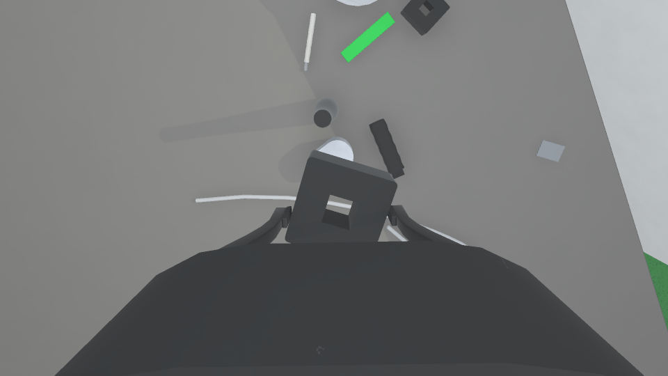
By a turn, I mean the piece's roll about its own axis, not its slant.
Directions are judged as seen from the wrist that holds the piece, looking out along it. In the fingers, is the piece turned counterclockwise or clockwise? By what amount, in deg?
18.3° clockwise
